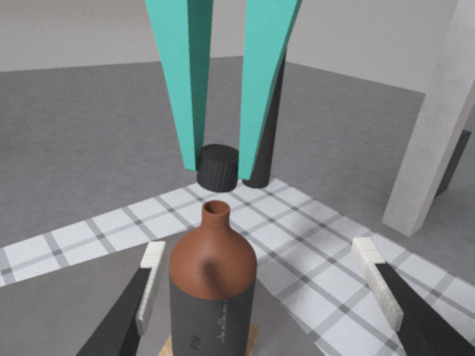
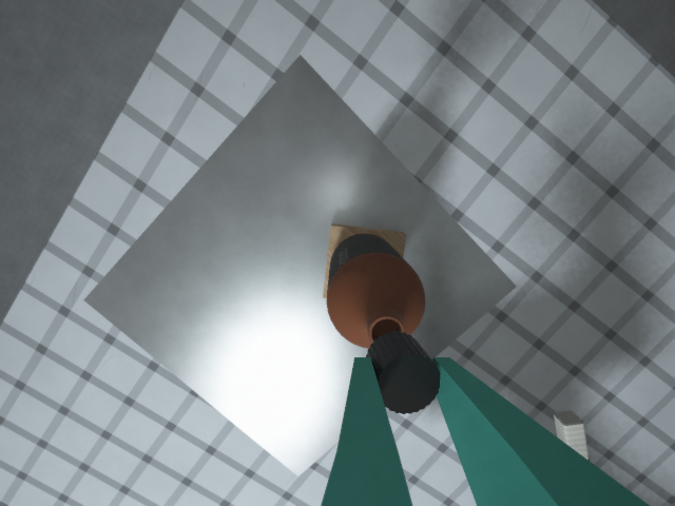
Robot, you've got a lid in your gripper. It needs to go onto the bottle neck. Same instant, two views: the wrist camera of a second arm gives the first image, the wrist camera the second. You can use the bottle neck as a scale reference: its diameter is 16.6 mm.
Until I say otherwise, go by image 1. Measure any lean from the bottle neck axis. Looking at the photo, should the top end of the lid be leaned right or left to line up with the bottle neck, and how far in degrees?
Left, 6.9°

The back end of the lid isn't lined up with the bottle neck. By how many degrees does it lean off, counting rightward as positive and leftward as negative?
+6.9°

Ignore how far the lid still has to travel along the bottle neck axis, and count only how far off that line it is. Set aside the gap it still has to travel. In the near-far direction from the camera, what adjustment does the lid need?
Move it farther from the camera.
